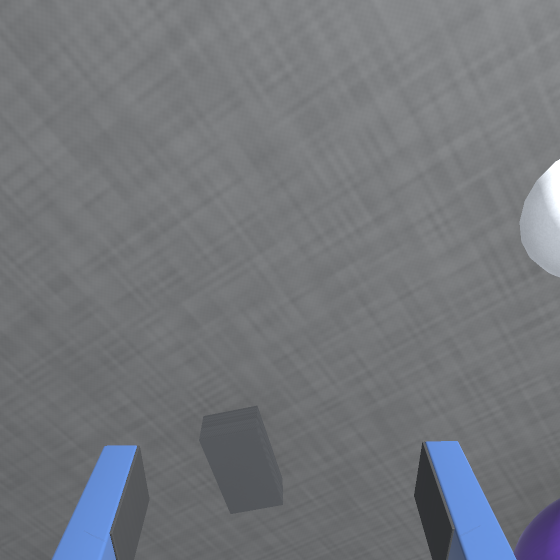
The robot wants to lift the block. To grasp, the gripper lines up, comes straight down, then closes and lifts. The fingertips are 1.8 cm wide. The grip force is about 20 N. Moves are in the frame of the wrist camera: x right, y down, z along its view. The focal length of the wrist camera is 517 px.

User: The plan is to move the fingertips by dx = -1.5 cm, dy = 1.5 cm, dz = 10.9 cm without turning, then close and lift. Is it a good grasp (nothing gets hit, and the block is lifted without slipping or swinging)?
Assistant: Yes

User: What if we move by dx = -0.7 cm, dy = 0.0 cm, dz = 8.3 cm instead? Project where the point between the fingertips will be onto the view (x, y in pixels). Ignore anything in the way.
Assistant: [264, 396]

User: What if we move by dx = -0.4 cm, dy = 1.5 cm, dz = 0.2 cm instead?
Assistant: [265, 526]

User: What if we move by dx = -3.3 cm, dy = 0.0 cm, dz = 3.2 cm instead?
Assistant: [173, 432]
